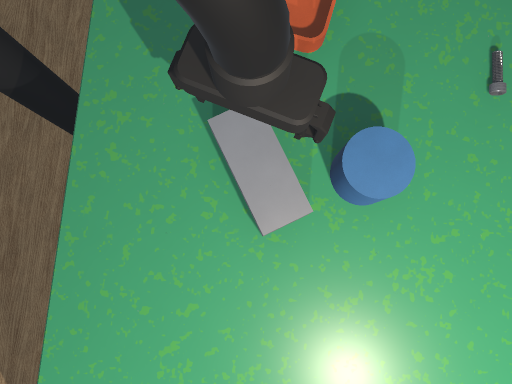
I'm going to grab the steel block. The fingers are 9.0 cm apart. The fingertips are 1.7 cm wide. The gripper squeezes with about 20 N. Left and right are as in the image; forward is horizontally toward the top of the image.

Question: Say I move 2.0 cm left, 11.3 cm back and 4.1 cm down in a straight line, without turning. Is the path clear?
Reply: No.
